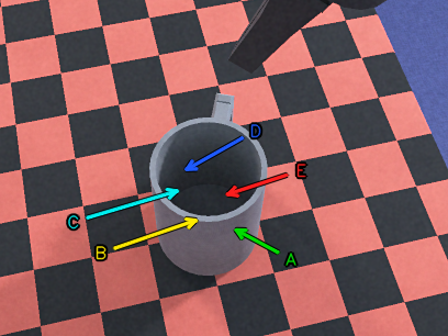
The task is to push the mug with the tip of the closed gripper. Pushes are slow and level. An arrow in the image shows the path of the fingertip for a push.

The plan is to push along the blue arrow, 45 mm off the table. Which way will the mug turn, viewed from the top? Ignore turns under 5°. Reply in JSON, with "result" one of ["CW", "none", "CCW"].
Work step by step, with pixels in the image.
The push goes from [242, 138] to [186, 169].
In the image, it goes mostly left.
The center of mass is at [209, 194].
The push's line passes above the center of mass.
Pushing left, above the center of mass, turns it counterclockwise.
Answer: {"result": "CCW"}
